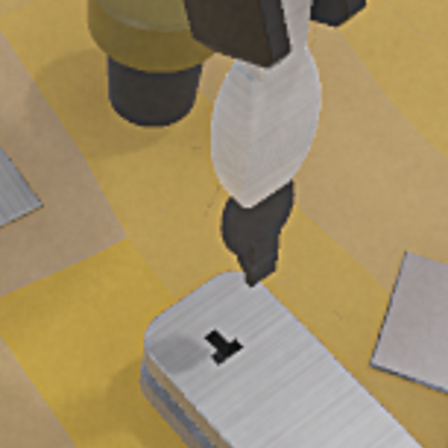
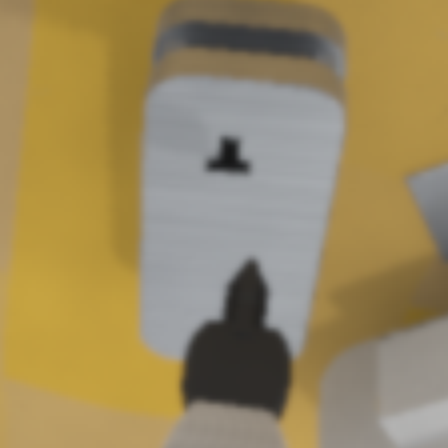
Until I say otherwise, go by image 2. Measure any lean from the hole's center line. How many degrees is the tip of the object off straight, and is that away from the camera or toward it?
4.6°, away from the camera
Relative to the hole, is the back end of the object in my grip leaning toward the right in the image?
No
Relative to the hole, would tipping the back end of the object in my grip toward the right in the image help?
Yes
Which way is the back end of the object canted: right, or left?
It's canted left.
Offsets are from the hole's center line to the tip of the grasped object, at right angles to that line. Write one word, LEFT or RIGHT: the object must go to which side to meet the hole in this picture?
LEFT
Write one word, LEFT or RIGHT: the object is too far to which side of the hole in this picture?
RIGHT
